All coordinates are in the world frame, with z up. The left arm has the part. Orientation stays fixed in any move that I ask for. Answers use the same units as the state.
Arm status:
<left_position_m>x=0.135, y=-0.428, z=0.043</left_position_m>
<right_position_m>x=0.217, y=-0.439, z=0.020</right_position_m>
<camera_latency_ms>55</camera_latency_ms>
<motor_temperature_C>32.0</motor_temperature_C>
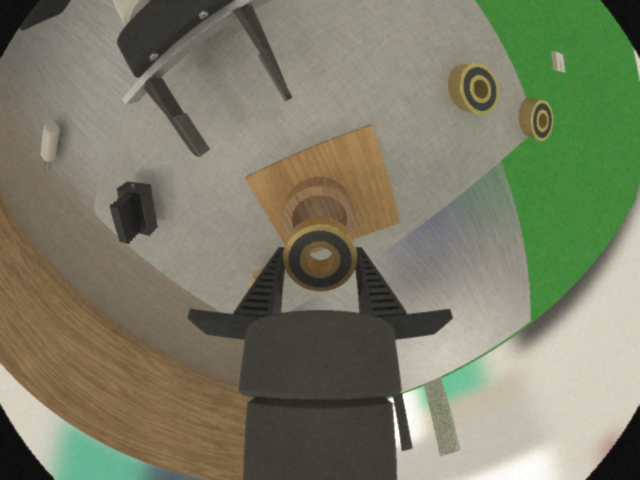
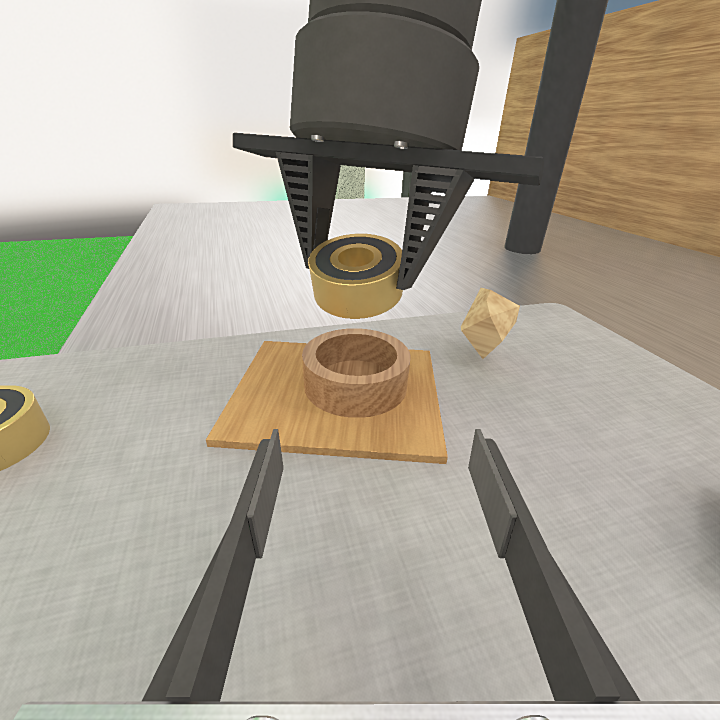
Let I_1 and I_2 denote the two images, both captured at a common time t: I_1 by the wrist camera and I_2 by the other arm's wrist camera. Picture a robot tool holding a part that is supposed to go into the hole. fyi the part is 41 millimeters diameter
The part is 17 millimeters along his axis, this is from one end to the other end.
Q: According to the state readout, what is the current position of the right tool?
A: x=0.217, y=-0.439, z=0.020
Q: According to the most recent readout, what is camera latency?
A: 55 ms
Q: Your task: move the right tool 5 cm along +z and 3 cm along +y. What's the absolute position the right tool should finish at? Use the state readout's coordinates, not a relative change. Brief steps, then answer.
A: Now at x=0.217, y=-0.439, z=0.020
Move by x=0.000, y=0.030, z=0.050
x: 0.217 + 0.000 = 0.217
y: -0.439 + 0.030 = -0.409
z: 0.020 + 0.050 = 0.070
So: x=0.217, y=-0.409, z=0.070
